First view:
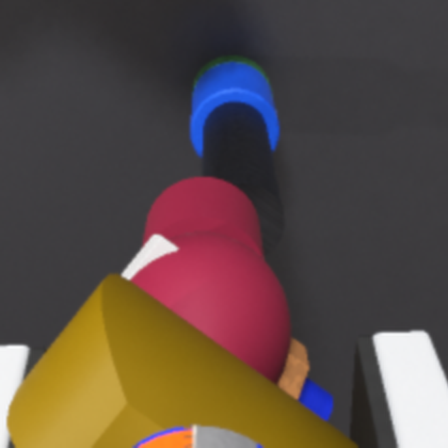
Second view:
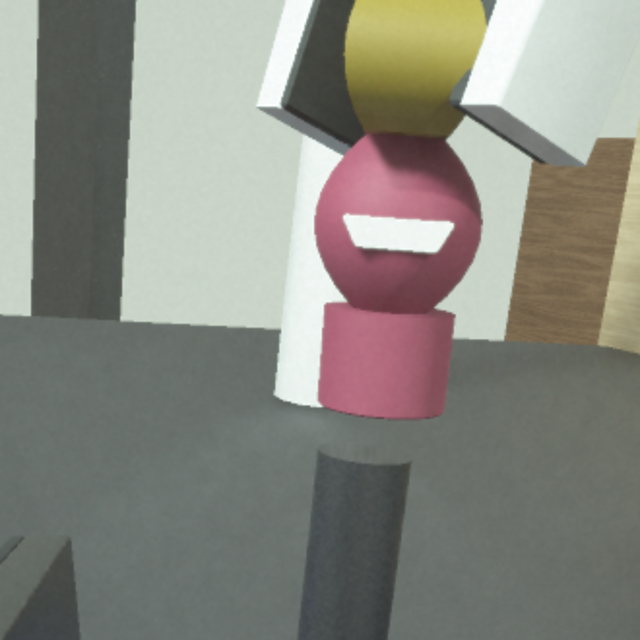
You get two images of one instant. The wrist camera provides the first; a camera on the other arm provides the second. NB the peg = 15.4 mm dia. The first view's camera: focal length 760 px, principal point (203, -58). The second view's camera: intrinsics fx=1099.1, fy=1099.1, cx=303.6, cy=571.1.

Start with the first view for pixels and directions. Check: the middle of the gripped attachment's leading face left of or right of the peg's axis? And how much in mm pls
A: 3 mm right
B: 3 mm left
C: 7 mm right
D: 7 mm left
D
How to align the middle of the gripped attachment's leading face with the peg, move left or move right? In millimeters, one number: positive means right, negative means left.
+7
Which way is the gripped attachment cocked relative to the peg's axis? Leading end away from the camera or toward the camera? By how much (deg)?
Away, 2°
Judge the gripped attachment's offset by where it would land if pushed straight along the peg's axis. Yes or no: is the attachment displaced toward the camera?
Yes
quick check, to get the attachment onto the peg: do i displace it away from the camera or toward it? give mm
away from the camera, 4 mm
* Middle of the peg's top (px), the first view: (242, 223)
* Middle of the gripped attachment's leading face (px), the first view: (203, 230)
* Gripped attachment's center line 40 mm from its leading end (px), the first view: (200, 398)
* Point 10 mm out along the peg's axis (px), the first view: (245, 253)
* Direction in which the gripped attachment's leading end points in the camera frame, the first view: [0.01, -0.12, 0.99]
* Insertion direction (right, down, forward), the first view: [0.01, -0.15, 0.99]
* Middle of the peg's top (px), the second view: (364, 453)
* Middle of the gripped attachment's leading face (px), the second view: (380, 406)
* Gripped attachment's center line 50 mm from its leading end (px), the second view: (414, 44)
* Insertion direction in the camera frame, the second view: [-0.10, 0.94, 0.31]
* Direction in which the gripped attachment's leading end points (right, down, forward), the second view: [-0.07, 0.94, 0.33]
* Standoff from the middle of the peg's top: 9 mm
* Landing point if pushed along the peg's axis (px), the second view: (373, 464)
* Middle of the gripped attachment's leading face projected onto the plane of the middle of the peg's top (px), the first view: (203, 204)
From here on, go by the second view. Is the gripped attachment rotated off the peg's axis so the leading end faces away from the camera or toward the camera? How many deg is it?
Away, 1°
